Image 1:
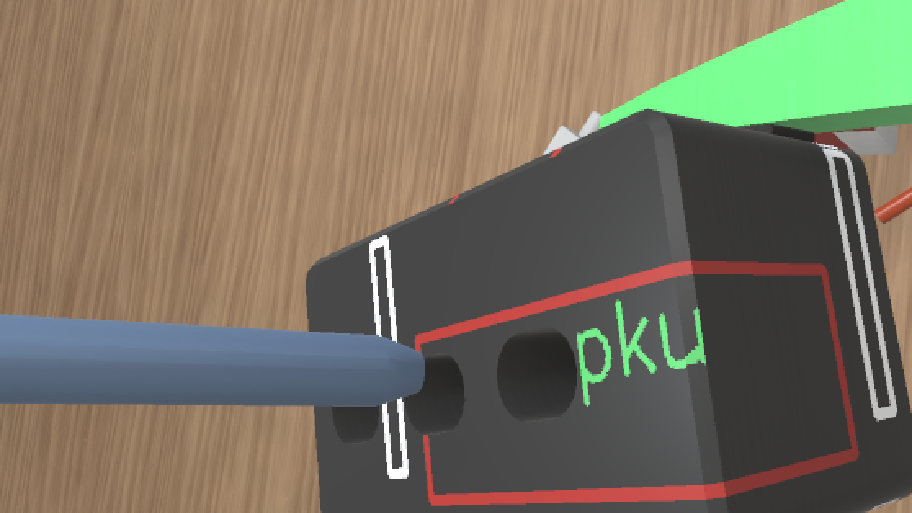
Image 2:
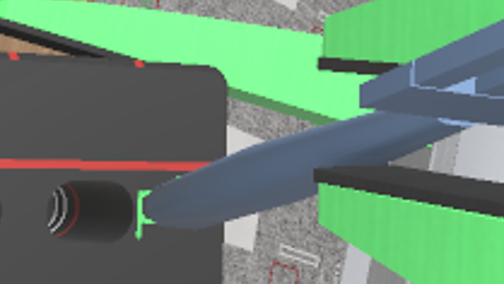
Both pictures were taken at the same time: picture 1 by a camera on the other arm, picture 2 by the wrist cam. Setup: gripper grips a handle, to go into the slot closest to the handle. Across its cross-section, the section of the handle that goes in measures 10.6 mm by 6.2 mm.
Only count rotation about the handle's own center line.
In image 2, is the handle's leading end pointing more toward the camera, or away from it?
away
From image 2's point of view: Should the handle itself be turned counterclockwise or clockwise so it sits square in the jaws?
counterclockwise
